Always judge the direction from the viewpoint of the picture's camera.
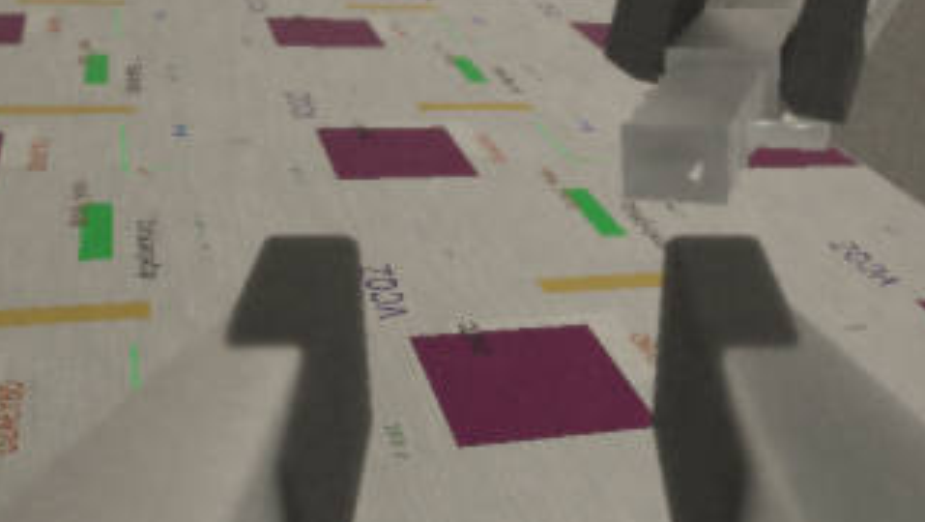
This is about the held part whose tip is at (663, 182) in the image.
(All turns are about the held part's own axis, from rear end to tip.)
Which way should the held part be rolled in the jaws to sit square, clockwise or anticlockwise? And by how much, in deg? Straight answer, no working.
9.9 deg clockwise
